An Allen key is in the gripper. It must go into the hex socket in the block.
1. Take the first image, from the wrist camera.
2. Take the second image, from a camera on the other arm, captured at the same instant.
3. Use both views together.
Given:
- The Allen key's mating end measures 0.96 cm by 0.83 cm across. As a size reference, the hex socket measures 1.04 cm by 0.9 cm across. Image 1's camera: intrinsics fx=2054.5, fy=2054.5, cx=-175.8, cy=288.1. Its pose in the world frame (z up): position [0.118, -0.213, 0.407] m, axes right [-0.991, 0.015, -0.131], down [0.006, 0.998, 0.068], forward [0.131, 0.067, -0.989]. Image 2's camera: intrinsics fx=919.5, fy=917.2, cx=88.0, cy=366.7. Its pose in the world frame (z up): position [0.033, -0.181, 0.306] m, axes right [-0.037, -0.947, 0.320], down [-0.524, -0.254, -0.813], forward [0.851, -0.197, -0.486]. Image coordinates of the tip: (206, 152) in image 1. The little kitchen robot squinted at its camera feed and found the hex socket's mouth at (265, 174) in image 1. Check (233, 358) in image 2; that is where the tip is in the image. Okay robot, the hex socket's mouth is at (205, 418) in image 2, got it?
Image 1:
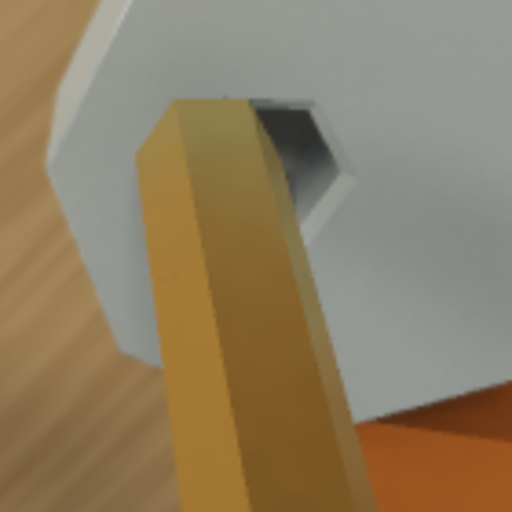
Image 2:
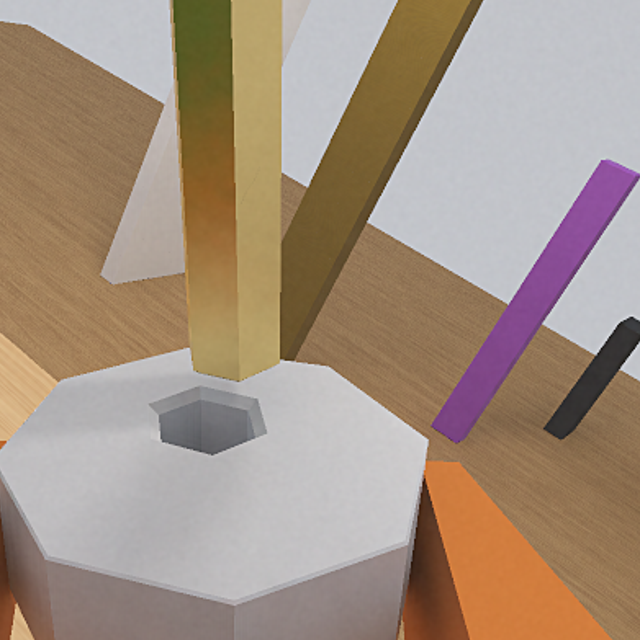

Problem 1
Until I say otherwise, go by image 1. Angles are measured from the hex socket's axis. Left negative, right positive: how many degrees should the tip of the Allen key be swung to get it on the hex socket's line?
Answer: 5°
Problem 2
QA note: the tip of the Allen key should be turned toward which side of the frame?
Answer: Right
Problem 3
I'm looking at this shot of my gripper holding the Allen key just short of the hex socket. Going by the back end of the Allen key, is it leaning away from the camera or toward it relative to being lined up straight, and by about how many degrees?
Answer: Away from the camera, 3°
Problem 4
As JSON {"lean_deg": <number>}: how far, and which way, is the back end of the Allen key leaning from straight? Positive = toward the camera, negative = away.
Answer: {"lean_deg": -3}
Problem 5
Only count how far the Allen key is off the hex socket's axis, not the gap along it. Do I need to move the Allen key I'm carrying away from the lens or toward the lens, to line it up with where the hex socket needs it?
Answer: I need to move it away from the lens.
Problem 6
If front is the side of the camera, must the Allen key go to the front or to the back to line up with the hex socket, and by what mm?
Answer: To the back, 4 mm.
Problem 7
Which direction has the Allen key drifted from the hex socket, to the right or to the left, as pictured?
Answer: It has drifted to the left.
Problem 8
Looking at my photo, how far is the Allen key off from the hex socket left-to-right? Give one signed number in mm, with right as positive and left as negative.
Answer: -4 mm
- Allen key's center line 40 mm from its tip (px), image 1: (276, 494)
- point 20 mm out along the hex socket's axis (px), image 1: (274, 304)
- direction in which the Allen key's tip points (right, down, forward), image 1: [0.07, -0.48, 0.87]
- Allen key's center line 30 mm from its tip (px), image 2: (225, 52)
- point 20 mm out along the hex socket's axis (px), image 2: (204, 224)
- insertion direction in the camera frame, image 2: [0.07, 0.87, 0.49]
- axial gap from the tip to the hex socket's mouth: 0.4 cm
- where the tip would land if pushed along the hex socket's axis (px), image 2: (233, 394)
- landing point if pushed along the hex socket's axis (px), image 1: (206, 128)
